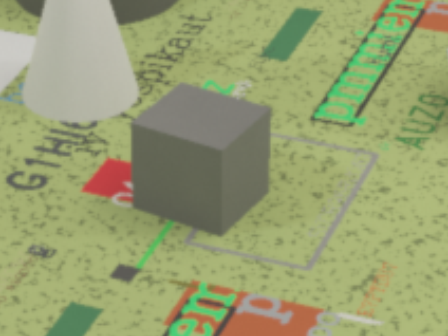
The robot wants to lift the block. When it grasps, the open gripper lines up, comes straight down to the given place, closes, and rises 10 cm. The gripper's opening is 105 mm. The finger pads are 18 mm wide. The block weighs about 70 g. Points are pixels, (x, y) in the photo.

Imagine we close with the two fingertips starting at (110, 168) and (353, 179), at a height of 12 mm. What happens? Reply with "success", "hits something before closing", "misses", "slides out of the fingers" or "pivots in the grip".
success
